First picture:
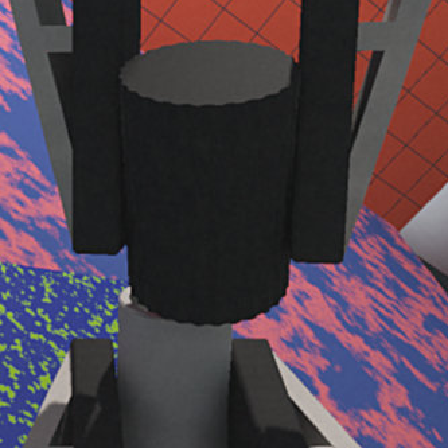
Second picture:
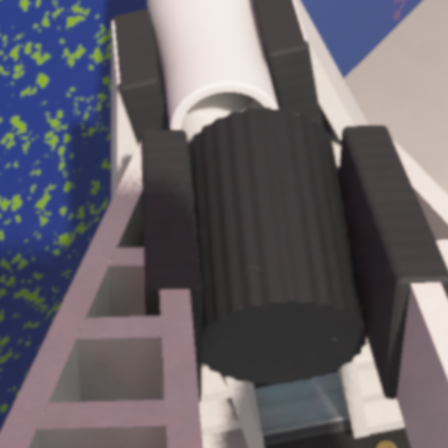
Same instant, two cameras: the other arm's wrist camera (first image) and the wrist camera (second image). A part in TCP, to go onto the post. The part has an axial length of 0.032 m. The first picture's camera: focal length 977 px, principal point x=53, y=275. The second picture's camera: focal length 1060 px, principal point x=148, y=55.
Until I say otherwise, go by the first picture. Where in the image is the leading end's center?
x=207, y=280
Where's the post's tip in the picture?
x=176, y=297
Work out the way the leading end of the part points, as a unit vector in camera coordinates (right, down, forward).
[0.08, 0.84, 0.53]
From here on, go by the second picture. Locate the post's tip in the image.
x=225, y=127
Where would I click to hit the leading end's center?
x=258, y=155
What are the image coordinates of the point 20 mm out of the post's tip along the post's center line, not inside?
x=242, y=216
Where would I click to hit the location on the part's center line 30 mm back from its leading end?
x=279, y=332
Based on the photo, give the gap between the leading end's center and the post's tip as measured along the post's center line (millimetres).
4 mm
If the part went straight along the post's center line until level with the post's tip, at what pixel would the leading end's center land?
x=254, y=138
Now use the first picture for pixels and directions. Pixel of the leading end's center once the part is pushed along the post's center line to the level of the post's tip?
x=206, y=306
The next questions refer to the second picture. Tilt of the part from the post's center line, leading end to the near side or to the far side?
Near side
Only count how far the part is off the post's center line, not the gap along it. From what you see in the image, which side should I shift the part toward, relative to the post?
The left
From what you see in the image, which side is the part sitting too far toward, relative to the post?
The right
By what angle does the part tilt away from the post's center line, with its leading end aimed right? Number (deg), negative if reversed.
4
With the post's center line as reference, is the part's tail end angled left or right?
Left
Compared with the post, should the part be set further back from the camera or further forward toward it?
Further forward
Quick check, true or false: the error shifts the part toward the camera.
False
